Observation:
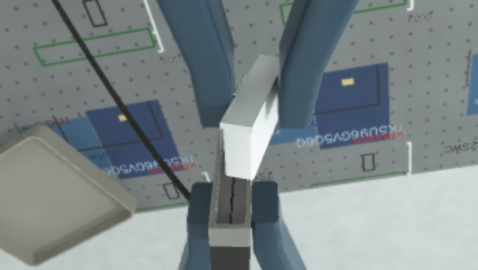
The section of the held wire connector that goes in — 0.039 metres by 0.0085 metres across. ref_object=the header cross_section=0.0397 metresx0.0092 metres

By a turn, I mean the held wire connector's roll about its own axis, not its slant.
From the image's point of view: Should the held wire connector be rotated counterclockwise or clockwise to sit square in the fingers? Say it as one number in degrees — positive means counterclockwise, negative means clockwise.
15
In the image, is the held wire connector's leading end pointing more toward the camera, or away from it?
away
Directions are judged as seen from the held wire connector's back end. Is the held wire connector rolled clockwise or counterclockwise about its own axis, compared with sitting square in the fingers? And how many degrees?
15° clockwise
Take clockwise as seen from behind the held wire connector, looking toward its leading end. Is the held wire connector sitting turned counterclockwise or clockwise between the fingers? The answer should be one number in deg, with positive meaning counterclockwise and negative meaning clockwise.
-15
